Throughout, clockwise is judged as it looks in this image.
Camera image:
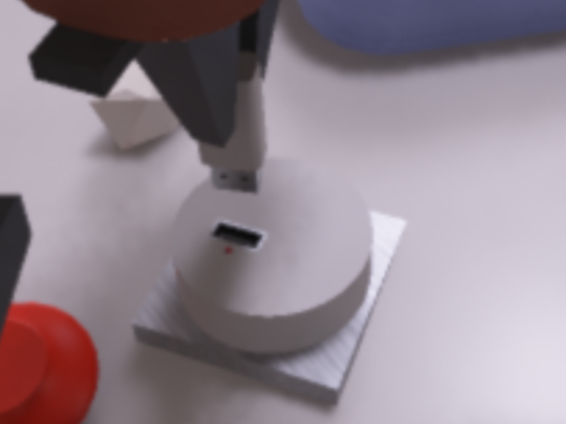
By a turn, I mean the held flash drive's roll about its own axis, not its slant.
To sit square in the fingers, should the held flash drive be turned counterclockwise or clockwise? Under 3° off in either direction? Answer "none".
Clockwise
